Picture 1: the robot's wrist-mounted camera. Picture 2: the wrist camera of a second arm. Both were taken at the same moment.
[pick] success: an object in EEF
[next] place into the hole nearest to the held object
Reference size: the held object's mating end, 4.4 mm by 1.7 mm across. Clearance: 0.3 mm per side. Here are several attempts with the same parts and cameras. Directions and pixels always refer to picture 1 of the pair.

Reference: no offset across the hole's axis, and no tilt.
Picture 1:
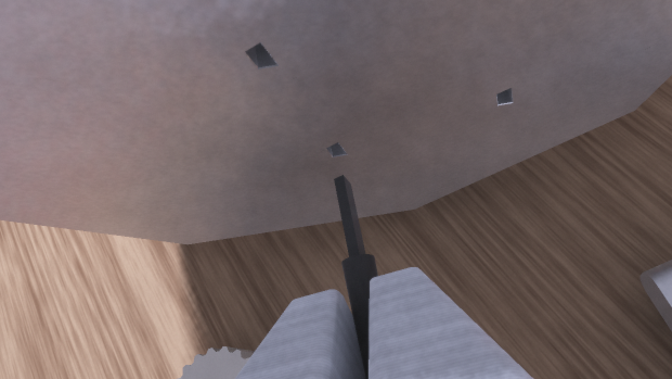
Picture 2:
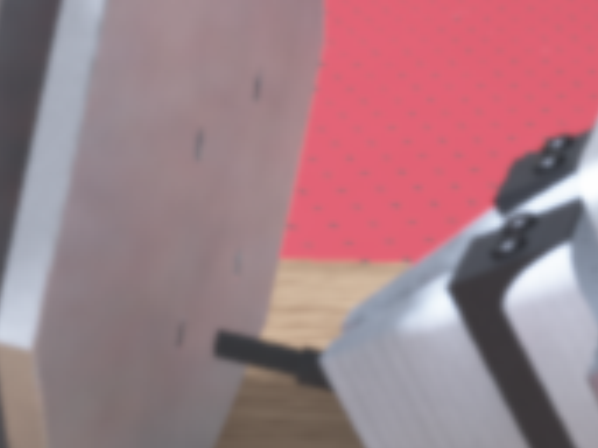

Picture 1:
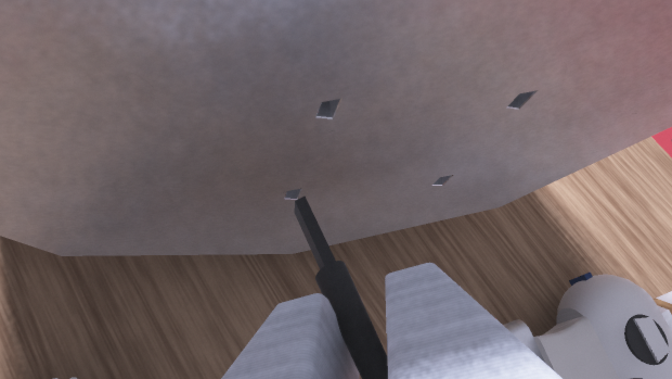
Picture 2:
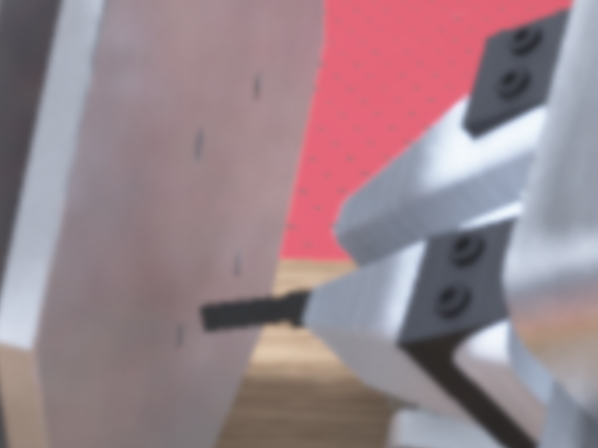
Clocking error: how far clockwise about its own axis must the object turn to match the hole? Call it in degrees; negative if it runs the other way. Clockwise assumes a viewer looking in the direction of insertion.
+3
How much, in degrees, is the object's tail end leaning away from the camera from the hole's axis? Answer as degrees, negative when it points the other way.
-14
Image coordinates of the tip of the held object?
(299, 204)
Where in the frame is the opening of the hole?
(292, 194)
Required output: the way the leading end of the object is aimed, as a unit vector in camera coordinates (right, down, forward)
[-0.42, -0.65, 0.63]
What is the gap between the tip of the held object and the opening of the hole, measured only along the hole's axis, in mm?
3
